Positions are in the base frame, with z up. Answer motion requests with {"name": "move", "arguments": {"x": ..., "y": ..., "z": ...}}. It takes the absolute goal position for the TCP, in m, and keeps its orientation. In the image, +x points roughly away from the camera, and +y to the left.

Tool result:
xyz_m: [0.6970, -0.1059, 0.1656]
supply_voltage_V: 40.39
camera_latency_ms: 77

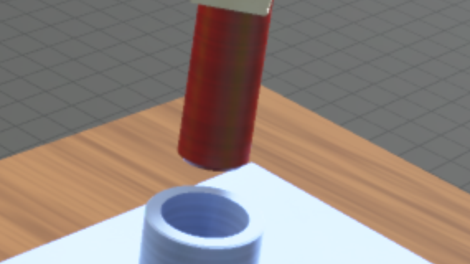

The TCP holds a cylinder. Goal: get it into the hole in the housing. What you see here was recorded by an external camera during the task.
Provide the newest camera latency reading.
77 ms
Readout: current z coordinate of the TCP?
0.1656
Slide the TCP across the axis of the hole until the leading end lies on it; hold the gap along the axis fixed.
{"name": "move", "arguments": {"x": 0.6822, "y": -0.1052, "z": 0.1656}}
